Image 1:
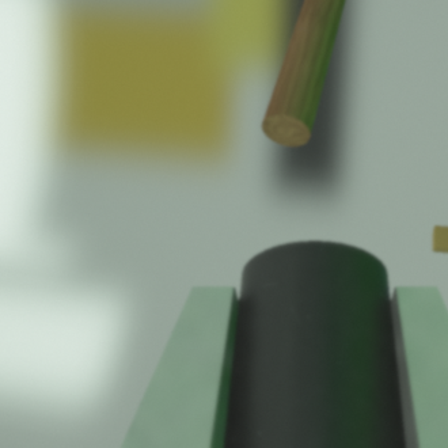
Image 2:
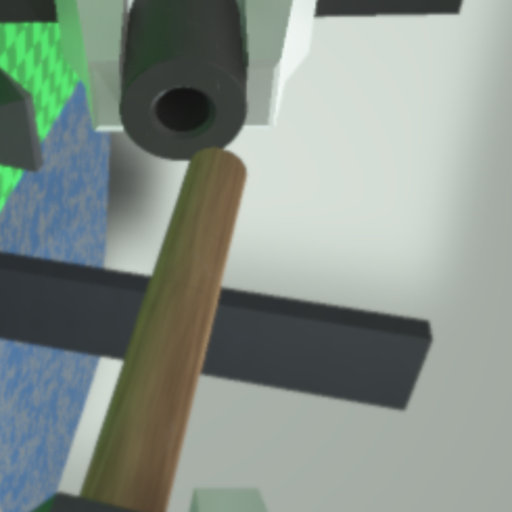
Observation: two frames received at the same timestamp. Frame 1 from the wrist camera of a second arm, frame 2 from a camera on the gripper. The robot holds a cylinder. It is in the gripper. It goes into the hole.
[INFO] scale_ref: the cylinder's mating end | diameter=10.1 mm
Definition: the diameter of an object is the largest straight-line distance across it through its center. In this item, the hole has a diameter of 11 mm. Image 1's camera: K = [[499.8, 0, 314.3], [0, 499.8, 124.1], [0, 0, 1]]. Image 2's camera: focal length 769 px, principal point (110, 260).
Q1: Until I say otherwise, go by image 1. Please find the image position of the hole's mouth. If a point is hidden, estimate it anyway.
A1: (314, 275)

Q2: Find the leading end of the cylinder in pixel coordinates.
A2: (285, 131)

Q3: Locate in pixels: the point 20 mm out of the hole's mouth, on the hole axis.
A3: (314, 183)

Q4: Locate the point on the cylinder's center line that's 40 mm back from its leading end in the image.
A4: (322, 9)

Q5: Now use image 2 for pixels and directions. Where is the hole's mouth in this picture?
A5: (182, 113)

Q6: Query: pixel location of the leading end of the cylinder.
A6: (217, 172)

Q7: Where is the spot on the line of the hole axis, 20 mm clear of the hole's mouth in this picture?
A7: (182, 180)

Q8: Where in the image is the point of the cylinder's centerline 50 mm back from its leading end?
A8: (147, 416)

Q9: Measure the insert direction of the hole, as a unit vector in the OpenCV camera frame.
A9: [0.07, -0.74, 0.67]

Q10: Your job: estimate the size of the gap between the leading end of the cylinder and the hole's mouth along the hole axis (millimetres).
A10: 27 mm

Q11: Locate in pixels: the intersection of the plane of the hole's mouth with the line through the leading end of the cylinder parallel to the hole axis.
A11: (213, 78)

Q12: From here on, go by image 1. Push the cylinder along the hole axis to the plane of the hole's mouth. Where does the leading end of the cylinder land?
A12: (279, 253)

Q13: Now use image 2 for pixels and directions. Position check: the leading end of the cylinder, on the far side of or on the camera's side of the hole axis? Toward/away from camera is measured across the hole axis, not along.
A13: Camera's side

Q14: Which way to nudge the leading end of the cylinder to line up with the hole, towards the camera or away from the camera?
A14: Away

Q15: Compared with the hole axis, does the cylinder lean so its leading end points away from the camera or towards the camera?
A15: Away

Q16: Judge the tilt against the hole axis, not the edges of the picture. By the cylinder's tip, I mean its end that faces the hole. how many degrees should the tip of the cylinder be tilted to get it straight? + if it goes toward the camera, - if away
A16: +4°

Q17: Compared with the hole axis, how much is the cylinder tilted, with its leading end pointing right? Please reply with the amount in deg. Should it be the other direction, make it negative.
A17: 11

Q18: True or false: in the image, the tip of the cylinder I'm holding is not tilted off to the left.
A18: True

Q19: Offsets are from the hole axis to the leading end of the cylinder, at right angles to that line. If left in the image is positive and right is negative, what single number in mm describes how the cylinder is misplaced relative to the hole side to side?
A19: -6 mm

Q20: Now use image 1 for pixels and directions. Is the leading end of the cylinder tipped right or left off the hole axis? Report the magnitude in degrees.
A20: Left, 11°

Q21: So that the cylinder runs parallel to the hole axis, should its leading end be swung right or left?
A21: Right
